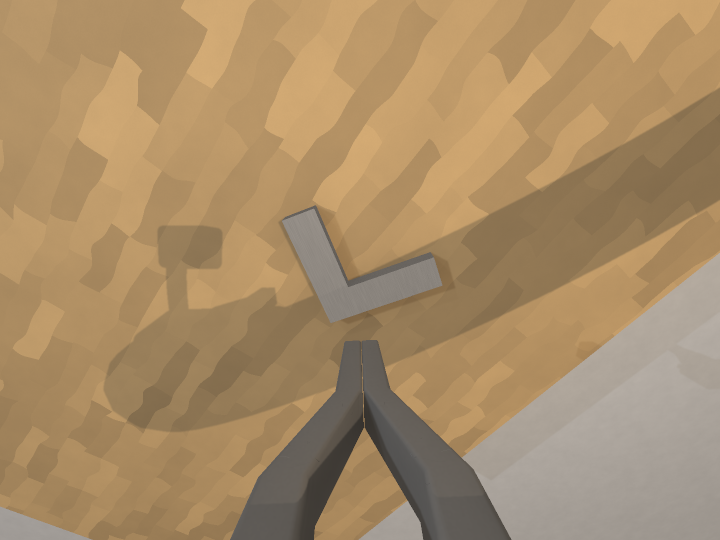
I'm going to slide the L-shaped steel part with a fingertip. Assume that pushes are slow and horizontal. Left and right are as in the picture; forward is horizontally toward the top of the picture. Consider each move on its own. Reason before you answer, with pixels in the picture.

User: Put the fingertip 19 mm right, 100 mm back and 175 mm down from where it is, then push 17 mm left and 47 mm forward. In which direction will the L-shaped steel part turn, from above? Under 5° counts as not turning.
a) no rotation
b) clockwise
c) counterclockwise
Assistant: Center of mass: (354, 274)
Path: (377, 328) to (360, 285)
Looking along the push, its line passes 1 mm right of the center of mass.
That leaves almost no lever to turn it.
Answer: a

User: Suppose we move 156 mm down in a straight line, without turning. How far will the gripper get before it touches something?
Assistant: Path of the gripper's tip: (361, 359) to (357, 236)
Height above the table: 181 mm to 25 mm
Nothing is in the way.
Answer: All the way

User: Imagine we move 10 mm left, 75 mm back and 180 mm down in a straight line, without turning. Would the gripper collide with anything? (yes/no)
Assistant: Path of the gripper's tip: (361, 359) to (347, 303)
Height above the table: 181 mm to 1 mm
After 182 mm, a finger hits the L-shaped steel part at (349, 313).
Answer: yes
